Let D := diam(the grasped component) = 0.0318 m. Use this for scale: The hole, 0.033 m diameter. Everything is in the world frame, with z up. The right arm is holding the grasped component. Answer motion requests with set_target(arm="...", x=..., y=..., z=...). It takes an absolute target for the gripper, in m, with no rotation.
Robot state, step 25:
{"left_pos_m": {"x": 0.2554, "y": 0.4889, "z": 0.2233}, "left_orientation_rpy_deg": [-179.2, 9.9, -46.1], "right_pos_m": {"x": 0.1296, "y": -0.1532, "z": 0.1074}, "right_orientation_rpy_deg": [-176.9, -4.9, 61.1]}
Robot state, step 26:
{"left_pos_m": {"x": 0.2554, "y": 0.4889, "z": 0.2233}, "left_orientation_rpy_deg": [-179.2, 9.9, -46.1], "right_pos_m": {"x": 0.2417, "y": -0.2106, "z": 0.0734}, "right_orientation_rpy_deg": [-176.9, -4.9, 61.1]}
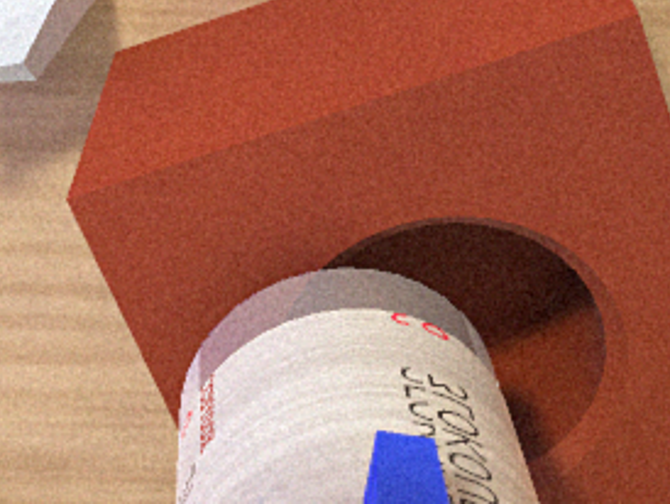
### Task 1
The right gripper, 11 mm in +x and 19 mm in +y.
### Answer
set_target(arm="right", x=0.2527, y=-0.1916, z=0.0734)
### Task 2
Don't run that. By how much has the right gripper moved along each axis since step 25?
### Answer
{"x": 0.1121, "y": -0.0574, "z": -0.0340}
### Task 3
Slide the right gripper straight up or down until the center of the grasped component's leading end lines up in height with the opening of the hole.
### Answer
set_target(arm="right", x=0.2417, y=-0.2106, z=0.0698)
